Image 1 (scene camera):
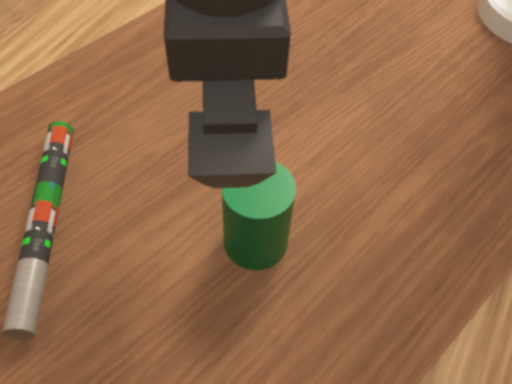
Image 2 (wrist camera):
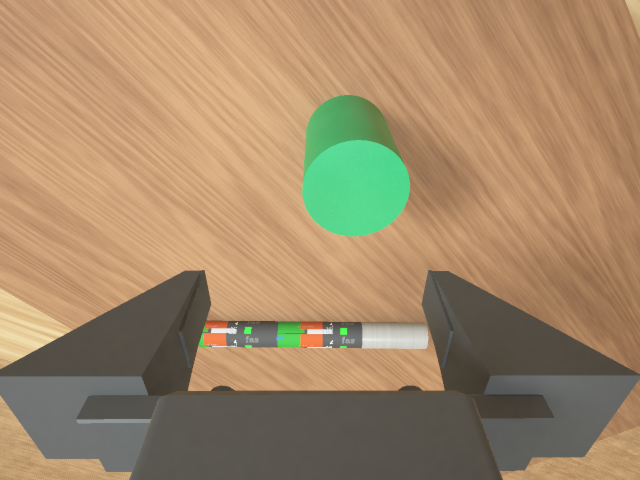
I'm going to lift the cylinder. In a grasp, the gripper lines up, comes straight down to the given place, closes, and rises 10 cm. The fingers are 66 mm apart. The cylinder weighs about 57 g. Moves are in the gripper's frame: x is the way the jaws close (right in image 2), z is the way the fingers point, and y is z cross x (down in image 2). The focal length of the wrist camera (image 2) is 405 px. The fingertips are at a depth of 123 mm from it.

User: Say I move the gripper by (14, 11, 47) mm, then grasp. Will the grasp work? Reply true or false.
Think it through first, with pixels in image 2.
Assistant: Open fingertips: (271, 232) and (430, 233)
Their height above the table: 44 mm
Way in: clear.
The fingers overlap it by 12 mm from their tips.
They meet a corner or a slope.
That's too steep for friction to hold.
Answer: false
